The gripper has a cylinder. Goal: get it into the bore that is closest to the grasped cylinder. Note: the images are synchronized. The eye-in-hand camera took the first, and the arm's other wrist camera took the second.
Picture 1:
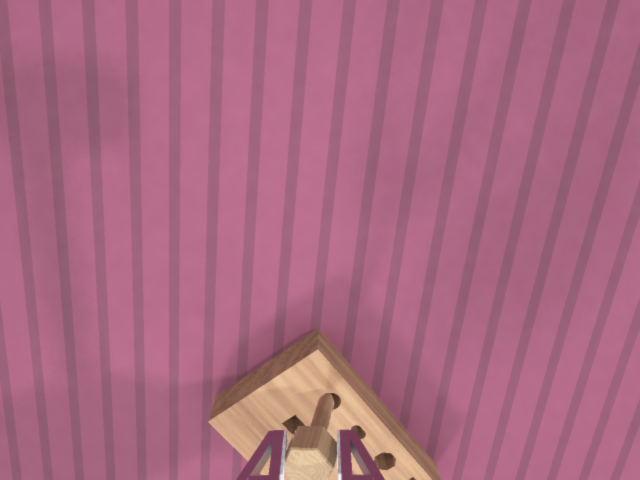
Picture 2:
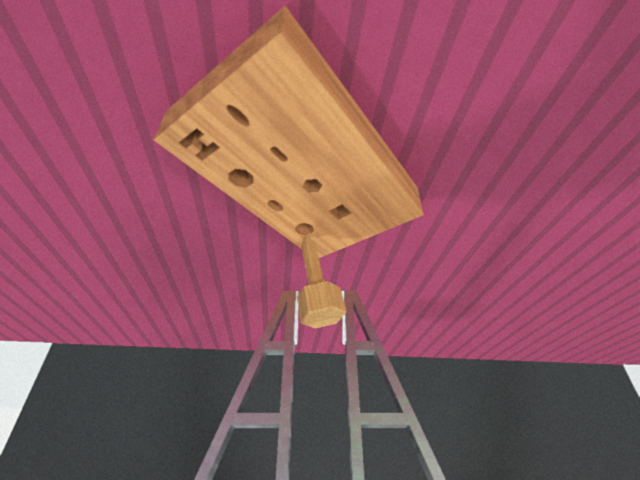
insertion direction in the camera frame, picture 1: [0.01, -0.35, 0.94]
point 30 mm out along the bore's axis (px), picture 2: (302, 295)
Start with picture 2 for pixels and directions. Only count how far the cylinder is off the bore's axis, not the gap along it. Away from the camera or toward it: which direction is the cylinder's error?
Away from the camera.
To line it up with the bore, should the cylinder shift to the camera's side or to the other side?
the camera's side
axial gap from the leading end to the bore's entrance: 1.9 mm
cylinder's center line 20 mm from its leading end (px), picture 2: (315, 280)
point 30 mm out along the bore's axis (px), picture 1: (331, 461)
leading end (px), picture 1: (328, 396)
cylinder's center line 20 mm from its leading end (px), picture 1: (317, 433)
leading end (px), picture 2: (307, 238)
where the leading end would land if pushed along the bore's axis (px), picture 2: (307, 234)
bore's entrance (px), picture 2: (304, 229)
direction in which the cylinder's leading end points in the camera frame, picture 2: [-0.19, -0.79, 0.59]
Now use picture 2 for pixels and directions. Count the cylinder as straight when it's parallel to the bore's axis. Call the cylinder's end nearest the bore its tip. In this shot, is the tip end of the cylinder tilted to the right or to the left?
It's tilted to the left.
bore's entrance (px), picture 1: (330, 401)
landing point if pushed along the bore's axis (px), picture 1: (328, 393)
